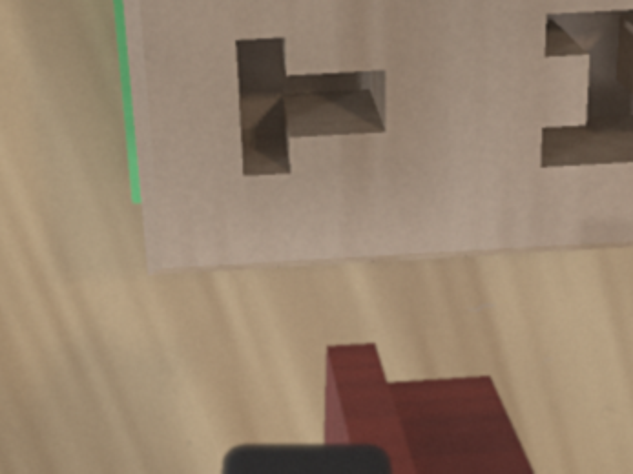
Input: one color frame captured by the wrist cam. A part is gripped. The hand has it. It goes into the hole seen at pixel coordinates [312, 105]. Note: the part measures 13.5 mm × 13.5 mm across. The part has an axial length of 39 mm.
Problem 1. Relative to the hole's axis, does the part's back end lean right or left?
right
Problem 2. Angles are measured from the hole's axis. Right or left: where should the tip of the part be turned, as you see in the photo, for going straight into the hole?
right
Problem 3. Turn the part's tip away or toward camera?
away
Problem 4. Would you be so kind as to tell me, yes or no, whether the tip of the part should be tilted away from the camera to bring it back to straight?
Yes
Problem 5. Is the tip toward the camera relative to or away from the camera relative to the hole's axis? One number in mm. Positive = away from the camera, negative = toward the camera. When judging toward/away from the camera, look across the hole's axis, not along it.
18.1
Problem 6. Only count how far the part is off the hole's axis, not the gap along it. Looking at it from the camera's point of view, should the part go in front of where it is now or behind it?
front
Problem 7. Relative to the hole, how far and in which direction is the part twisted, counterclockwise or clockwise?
It's twisted 2° clockwise.
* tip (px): [406, 409]
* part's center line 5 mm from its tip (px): [421, 454]
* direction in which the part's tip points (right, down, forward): [-0.09, -0.35, 0.93]
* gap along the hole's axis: 23.7 mm
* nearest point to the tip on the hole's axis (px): [337, 220]
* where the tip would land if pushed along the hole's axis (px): [368, 259]
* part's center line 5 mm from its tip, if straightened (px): [417, 451]
